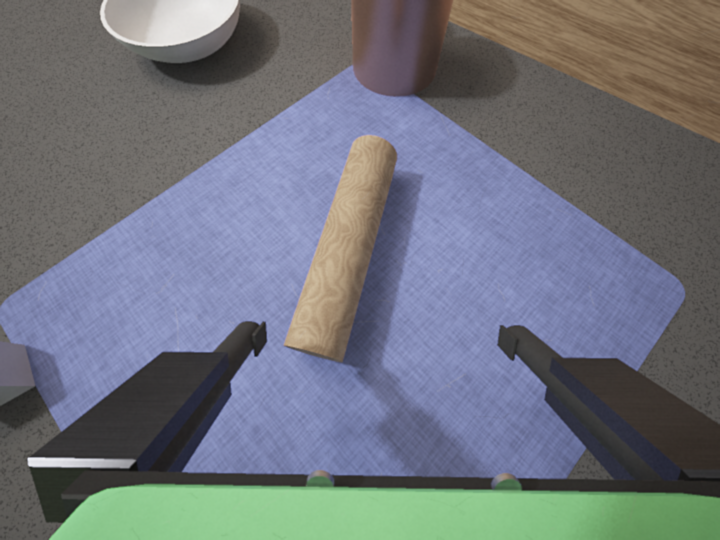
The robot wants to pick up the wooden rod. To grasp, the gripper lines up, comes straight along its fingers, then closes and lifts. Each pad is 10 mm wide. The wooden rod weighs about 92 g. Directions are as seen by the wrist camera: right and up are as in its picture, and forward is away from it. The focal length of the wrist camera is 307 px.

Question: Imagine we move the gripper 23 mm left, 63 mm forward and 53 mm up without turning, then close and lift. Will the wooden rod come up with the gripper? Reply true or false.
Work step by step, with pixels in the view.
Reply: Open fingertips: (261, 233) and (420, 235)
Their height above the table: 21 mm
Way in: clear.
The fingers overlap it by 21 mm from their tips.
Width at the pads: 36 mm
Once gripped, the pads press on it about 20° from head-on.
Weight: about 92 g
Center of mass: (347, 241)
The pads can hold that.
Answer: true

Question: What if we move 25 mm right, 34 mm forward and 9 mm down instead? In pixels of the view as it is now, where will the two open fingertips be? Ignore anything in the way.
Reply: (329, 335) and (515, 338)

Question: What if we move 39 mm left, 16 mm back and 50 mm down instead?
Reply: (159, 461) and (419, 465)

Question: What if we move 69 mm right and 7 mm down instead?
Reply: (417, 345) and (649, 349)

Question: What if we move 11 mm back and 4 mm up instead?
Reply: (258, 326) and (510, 330)
